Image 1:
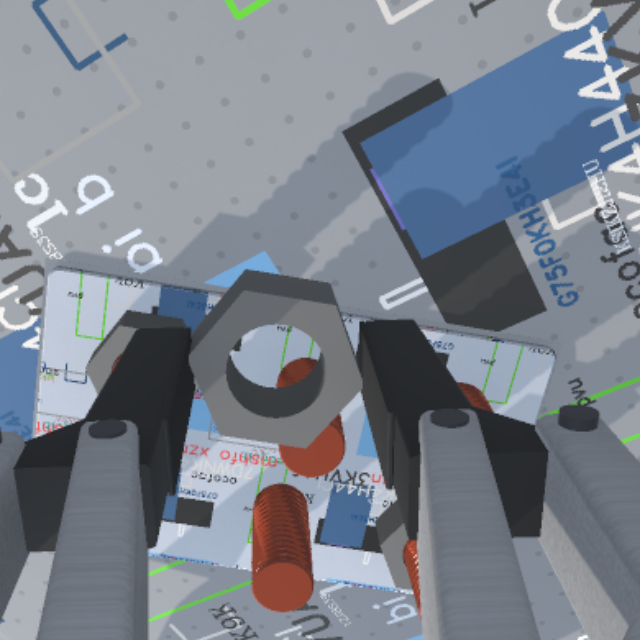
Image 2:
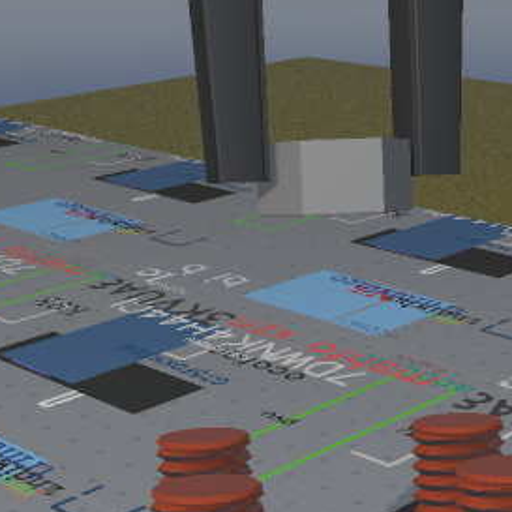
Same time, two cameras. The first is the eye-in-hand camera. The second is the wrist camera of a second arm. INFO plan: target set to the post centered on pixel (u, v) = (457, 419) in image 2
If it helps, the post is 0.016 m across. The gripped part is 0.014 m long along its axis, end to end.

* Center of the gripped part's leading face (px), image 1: (275, 344)
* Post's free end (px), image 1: (312, 448)
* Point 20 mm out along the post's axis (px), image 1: (317, 490)
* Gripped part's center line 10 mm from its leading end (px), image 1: (275, 364)
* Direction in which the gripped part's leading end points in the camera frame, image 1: [0.01, -0.39, 0.92]
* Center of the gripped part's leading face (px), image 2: (336, 213)
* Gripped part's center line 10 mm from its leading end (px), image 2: (334, 160)
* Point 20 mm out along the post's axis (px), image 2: (453, 302)
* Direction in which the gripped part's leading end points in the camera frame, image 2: [0.04, 0.99, 0.10]
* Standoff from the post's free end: 3.48 cm
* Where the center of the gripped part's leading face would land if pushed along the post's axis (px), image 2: (343, 394)
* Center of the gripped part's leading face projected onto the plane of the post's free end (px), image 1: (273, 291)

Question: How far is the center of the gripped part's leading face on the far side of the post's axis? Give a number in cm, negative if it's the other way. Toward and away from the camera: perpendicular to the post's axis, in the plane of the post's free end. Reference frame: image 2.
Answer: 3.28

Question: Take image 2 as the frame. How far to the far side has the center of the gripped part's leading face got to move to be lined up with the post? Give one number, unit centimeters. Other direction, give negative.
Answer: -3.28

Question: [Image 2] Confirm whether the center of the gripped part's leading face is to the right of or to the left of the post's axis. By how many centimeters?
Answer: Left, 2.02 cm

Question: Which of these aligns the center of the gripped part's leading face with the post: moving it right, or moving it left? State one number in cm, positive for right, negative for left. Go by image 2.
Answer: 2.02

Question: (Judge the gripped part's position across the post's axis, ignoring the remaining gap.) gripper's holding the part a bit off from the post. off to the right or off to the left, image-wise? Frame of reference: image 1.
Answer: to the left

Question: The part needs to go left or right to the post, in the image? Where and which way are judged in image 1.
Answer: Right
